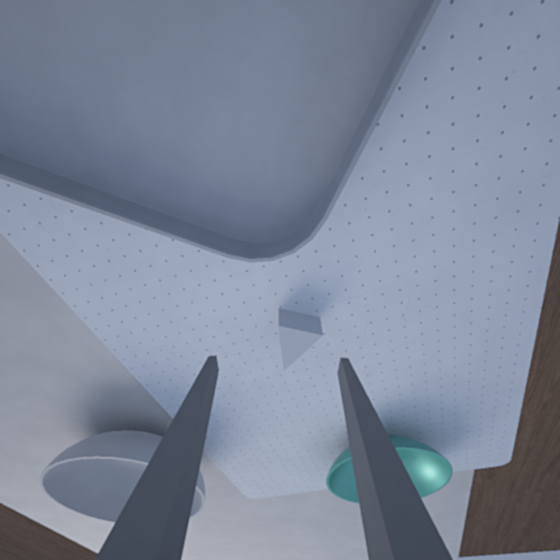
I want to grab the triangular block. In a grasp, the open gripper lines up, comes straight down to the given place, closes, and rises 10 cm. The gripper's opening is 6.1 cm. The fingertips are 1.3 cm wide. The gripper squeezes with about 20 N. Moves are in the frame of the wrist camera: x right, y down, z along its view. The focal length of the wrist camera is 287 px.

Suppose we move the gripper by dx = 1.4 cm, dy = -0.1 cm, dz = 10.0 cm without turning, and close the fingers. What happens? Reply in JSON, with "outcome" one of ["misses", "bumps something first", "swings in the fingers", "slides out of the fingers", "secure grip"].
{"outcome": "secure grip"}

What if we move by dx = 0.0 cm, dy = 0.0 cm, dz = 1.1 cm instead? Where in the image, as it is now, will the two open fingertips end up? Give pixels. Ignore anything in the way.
(222, 356) and (334, 358)

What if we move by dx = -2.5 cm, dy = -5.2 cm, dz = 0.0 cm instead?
(167, 259) and (288, 261)
